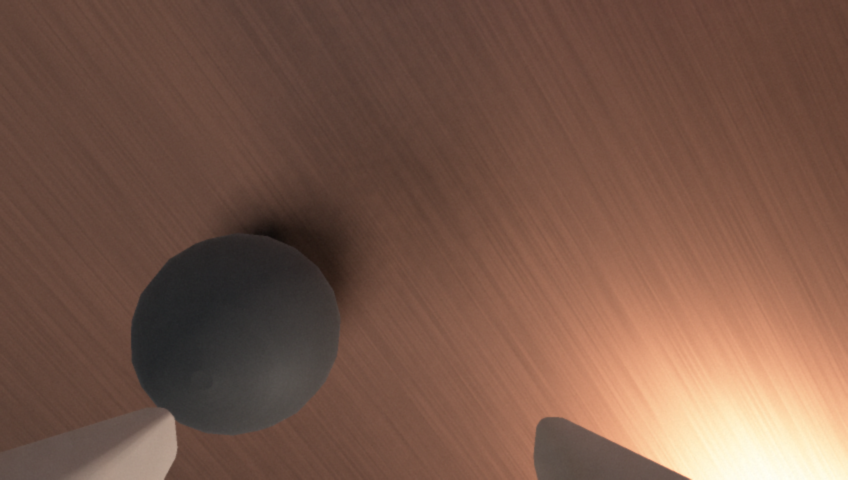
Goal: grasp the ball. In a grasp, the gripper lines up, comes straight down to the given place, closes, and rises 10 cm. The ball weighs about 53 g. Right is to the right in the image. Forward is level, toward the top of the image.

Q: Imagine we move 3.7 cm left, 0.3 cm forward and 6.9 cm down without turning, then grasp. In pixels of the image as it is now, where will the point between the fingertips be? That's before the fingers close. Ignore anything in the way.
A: [267, 297]

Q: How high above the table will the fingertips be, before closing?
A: 0.8 cm

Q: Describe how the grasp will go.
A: It's held firmly, and lifts cleanly.

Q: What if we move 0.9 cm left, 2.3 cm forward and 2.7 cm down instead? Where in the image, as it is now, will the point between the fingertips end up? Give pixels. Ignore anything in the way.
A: [327, 280]

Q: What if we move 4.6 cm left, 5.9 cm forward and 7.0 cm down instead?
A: [223, 117]

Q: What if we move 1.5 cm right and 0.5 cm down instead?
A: [433, 421]

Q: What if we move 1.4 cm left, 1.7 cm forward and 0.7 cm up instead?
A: [263, 376]
